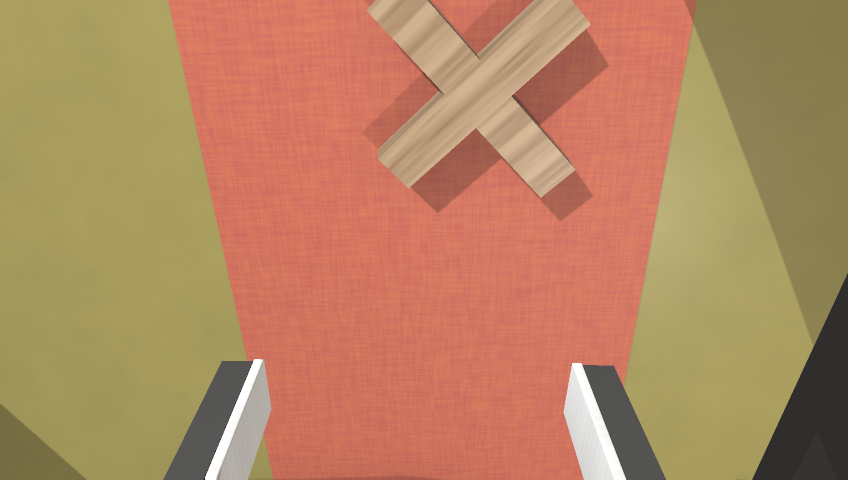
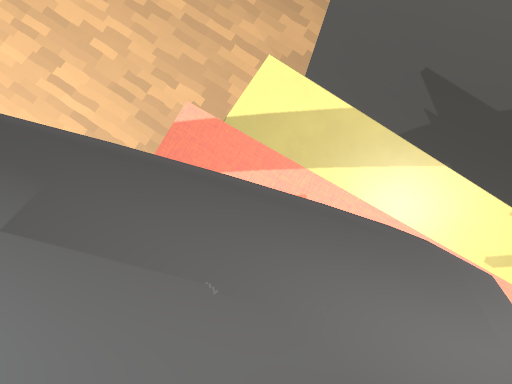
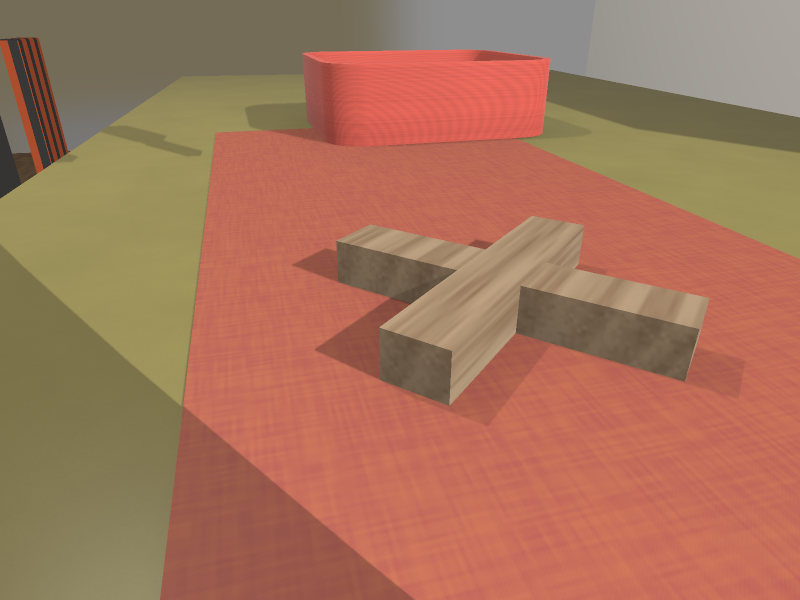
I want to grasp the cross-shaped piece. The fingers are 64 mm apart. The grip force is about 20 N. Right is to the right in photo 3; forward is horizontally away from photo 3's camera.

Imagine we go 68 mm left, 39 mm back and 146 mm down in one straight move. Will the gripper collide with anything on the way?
No
